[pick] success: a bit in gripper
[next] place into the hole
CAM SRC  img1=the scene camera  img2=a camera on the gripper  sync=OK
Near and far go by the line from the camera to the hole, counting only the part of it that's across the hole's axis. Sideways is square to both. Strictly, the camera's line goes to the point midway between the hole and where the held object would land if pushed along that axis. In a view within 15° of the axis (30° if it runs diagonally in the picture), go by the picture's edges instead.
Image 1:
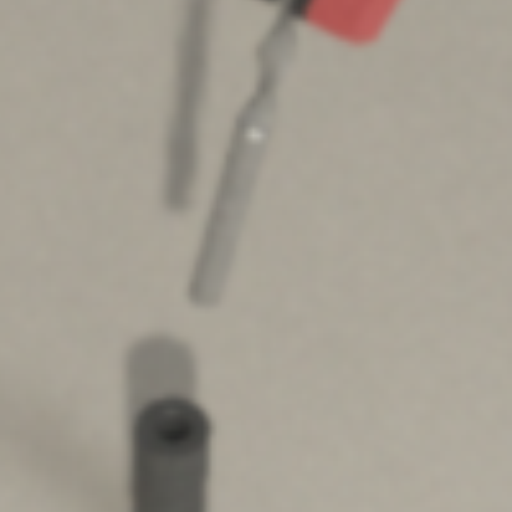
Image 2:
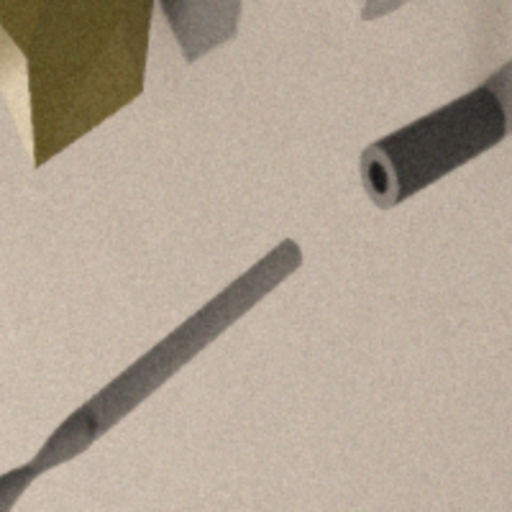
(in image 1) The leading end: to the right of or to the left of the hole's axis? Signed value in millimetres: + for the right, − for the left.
+2.3
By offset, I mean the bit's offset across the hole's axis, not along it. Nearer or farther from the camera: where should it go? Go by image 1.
nearer
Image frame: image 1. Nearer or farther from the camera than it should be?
farther
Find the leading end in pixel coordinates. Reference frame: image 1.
(203, 297)
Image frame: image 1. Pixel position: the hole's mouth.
(172, 426)
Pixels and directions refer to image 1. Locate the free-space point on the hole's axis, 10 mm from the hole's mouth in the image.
(175, 358)
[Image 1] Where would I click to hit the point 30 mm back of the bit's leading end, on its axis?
(272, 62)
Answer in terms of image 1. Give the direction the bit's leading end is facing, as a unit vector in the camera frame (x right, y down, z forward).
[-0.17, 0.56, 0.81]
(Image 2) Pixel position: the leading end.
(294, 250)
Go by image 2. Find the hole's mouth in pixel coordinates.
(378, 177)
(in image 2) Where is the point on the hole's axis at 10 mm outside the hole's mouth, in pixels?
(308, 216)
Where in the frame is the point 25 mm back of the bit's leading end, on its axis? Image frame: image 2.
(64, 443)
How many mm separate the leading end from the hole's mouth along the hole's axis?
14.6 mm
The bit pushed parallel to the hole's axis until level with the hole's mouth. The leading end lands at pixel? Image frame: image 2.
(400, 188)
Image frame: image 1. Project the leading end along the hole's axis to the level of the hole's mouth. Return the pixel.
(198, 400)
